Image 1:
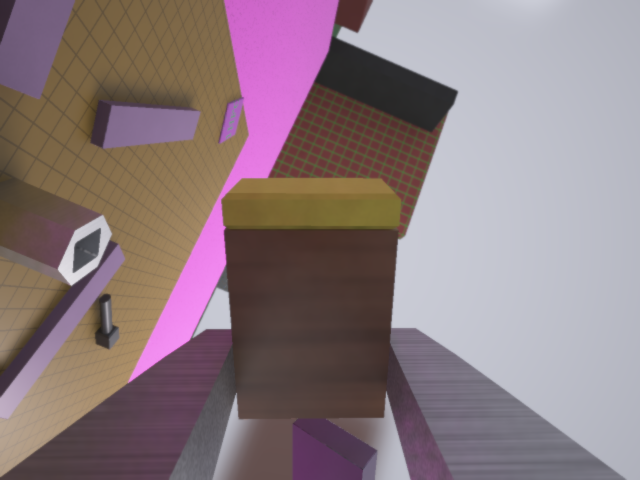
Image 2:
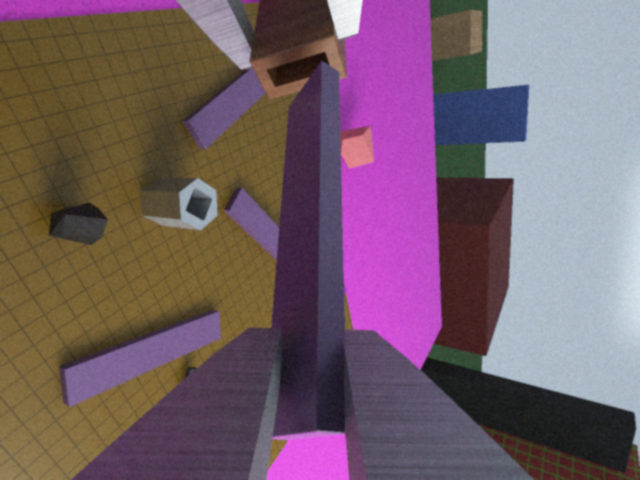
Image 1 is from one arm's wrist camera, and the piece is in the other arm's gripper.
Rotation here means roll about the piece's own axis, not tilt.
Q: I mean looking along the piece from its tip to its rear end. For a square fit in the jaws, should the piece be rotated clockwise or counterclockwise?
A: clockwise
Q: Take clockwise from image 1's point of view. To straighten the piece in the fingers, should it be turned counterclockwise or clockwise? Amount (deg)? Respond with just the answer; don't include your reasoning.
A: 31.7° clockwise
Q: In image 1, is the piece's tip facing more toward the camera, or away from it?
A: toward
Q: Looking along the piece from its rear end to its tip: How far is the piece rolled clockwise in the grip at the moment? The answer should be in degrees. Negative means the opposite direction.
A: 31.7
